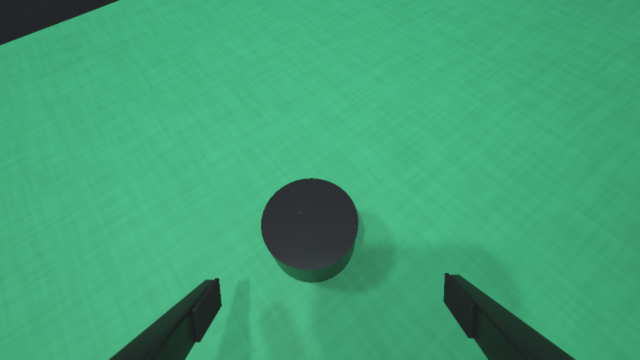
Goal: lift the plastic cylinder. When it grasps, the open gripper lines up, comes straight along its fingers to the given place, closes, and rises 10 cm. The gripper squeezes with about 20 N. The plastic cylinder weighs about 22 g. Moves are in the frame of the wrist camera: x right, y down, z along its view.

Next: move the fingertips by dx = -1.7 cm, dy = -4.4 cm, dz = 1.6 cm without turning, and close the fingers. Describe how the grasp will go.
The fingers miss it, and close on air.
